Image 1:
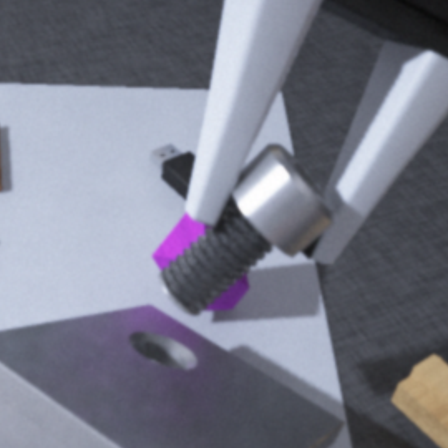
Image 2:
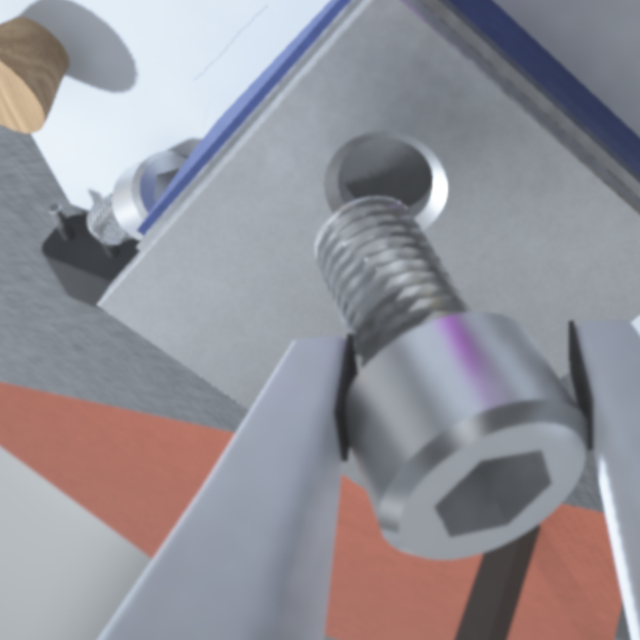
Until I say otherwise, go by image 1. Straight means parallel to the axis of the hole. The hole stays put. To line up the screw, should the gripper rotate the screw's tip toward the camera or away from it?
Rotate the tip 4° toward the camera.
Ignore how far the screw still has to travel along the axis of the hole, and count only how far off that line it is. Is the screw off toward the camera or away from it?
toward
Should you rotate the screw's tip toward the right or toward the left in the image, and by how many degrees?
Toward the right, 25°
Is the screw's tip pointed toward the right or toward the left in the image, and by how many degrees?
Toward the left, 25°
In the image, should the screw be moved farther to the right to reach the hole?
Yes
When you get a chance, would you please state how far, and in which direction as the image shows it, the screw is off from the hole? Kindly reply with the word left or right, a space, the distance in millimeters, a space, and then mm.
left 2 mm
